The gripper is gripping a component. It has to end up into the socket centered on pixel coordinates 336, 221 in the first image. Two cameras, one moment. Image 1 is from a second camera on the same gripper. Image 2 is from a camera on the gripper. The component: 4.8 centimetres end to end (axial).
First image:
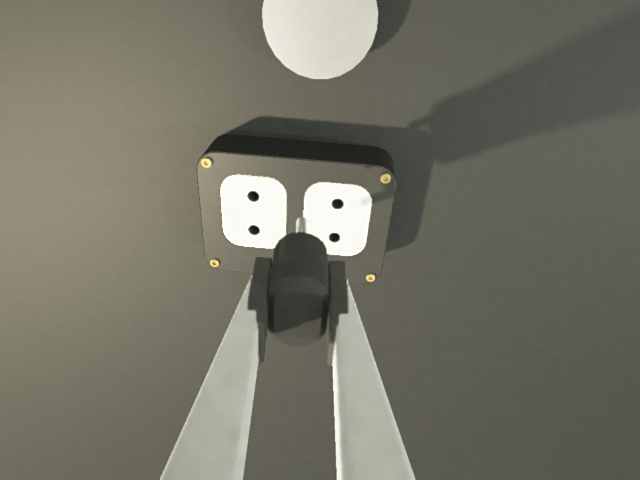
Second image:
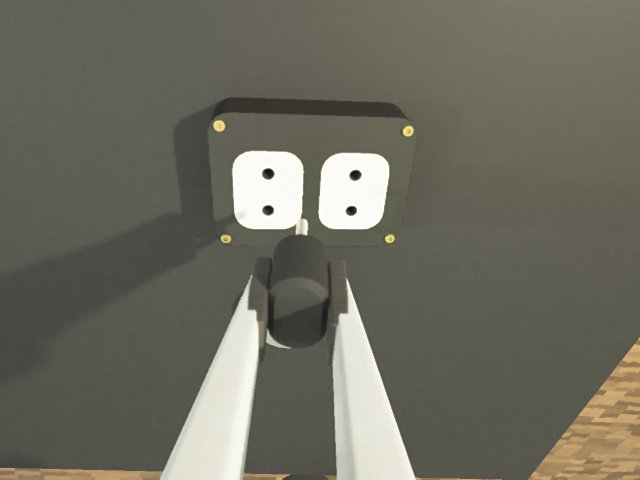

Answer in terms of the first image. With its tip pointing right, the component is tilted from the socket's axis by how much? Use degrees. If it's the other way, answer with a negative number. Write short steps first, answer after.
Tip at (301, 240)
30 mm back along its center line: (299, 284)
If it were straight, that would be at (292, 284)
The difference has a component of 7.0 px right
At about 2.73 px/mm, that's 7.0 / 2.73 = 2.6 mm
Its rear end leans asin(2.6 / 30) = 5° that way, so its tip points left
Answer: -5

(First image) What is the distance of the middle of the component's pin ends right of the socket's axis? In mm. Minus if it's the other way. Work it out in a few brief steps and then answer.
Tip at (301, 240), socket at (336, 221)
Gap along the axis ≈ 31.1 mm
Pushed straight in, it lands at (308, 205)
Its miss has a component of 29.6 px left
Scale that way ≈ 2.07 px/mm
Offset = 29.6 / 2.07 = 14.3 mm
Answer: -14.3

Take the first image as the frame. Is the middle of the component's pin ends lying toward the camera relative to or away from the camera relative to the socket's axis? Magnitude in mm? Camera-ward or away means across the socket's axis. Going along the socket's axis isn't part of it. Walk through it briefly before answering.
The first image: tip at (301, 240), socket at (336, 221)
The second image: tip at (301, 242), socket at (268, 192)
Let g be the gap along the axis, d the offset away from the first image's camera, and s the offset to the right in the first image
s ≈ -14.3 mm
In the first image it looks 9.3 mm out along the axis: 0.5 g + 0.86 d + 0.06 s = 9.3
In the second image it looks 20.6 mm out along the axis: 0.45 g - 0.89 d - 0.06 s = 20.6
Solving: g = 31.3 mm, d = -6.4 mm
Answer: Toward, 6.4 mm
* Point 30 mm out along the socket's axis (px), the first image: (332, 256)
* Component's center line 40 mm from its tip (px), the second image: (298, 304)
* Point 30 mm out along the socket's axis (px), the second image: (268, 225)
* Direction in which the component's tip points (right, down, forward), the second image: [-0.01, -0.54, 0.84]
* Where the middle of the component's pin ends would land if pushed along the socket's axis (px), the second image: (297, 206)
